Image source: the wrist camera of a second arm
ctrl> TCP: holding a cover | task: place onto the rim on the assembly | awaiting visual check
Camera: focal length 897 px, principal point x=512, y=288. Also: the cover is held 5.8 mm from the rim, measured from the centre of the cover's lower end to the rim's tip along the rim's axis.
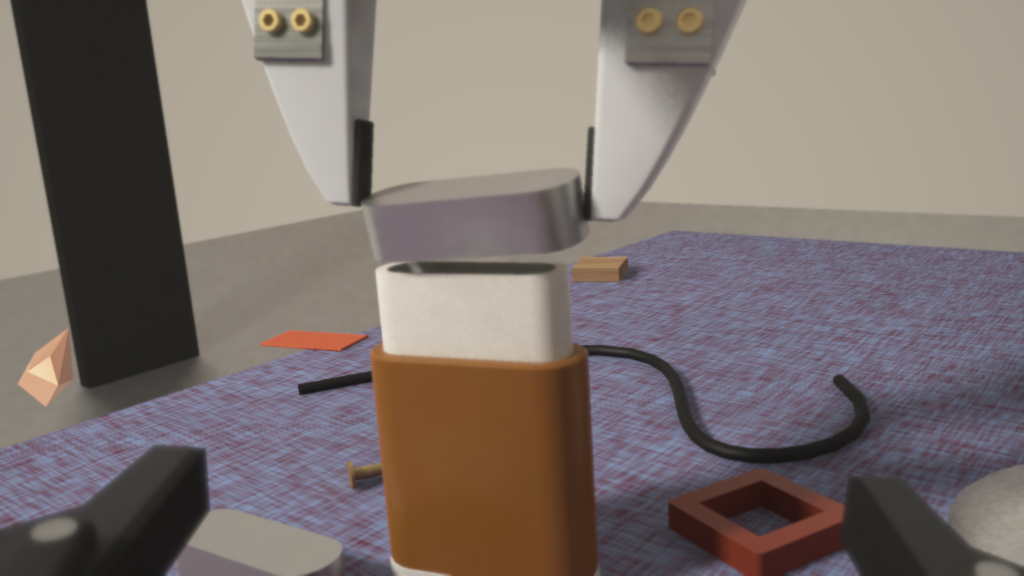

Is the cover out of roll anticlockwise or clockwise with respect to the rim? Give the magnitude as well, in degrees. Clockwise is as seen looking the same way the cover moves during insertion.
Clockwise, 1 deg
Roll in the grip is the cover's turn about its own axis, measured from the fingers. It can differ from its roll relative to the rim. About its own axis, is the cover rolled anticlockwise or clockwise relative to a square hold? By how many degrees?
Clockwise, 5 deg
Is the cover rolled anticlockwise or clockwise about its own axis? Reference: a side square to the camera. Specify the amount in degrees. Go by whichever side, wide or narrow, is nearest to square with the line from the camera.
Clockwise, 27 deg
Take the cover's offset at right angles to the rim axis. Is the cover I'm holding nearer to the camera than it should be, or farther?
It's nearer than it should be.
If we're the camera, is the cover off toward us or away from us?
toward us
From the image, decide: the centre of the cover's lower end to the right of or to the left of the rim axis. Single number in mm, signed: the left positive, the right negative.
-2.6
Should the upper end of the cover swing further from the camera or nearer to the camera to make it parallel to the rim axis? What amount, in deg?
Further, 6 deg
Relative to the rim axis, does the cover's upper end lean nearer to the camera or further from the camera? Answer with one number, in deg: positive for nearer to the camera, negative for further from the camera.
6
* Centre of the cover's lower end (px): x=478, y=244
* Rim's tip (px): x=469, y=267
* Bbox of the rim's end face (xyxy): [375, 260, 568, 275]
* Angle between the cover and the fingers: 19 deg
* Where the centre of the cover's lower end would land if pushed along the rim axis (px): x=480, y=269
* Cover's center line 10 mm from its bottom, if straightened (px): x=475, y=201
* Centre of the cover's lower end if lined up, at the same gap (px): x=467, y=243
